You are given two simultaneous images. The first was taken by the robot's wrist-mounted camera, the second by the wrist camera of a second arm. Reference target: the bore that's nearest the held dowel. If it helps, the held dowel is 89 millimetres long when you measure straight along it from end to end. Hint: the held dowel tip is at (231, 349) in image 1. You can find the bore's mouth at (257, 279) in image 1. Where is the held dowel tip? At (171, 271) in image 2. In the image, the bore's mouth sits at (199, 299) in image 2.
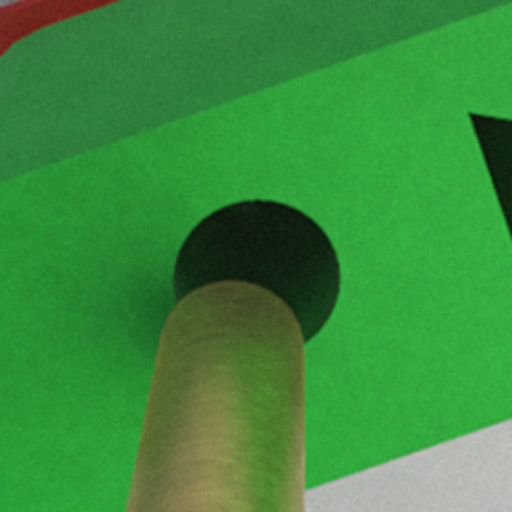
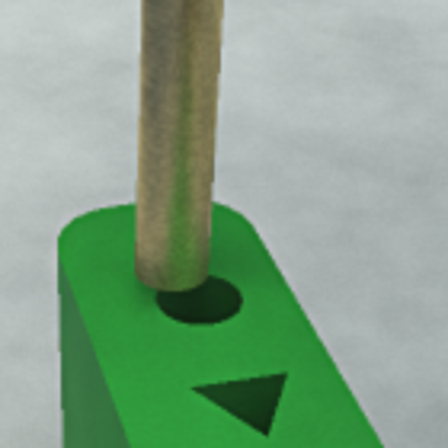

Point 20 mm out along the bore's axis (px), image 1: (263, 369)
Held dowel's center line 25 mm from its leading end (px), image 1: (219, 477)
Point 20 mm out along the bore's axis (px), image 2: (203, 192)
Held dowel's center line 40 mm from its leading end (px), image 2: (181, 37)
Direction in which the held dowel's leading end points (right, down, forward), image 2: [-0.01, 0.84, 0.54]
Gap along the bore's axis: 4 mm
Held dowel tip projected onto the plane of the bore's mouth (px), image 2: (170, 289)
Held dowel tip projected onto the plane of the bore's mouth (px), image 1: (231, 333)
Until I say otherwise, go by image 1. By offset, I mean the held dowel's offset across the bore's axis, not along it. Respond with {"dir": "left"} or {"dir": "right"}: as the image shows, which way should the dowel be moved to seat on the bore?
{"dir": "right"}
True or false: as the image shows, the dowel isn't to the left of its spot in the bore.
False
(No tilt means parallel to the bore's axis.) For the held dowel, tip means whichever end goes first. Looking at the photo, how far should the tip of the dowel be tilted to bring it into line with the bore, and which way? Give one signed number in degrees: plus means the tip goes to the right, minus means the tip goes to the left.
-3°
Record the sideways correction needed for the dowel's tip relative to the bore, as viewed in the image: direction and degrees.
Left, 3°
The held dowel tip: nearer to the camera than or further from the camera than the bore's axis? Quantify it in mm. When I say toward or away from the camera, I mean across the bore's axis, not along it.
Further, 5 mm
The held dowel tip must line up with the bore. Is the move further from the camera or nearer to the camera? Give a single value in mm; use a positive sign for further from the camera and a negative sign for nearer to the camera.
-5
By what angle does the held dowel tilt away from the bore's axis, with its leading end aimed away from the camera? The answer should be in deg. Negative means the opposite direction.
1
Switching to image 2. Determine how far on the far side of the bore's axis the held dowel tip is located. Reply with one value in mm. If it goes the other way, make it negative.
2
